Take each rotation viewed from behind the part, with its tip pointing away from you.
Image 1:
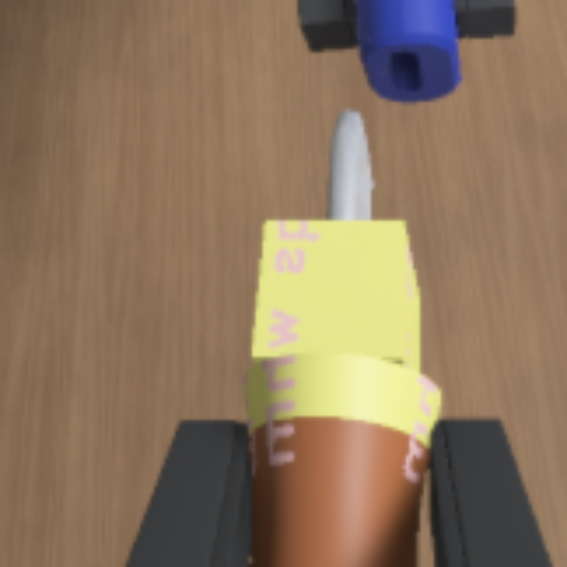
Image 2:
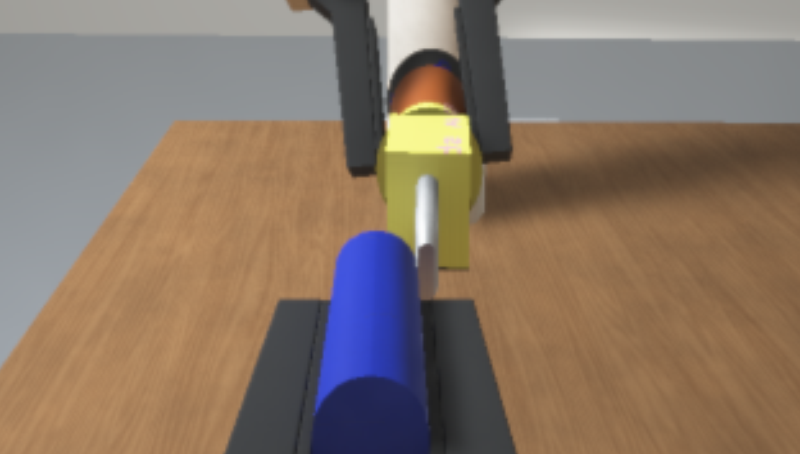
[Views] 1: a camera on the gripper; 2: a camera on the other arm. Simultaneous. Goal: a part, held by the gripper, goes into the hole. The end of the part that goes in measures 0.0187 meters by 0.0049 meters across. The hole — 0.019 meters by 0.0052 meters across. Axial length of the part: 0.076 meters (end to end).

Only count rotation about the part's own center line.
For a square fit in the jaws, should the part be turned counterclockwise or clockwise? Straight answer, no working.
Clockwise
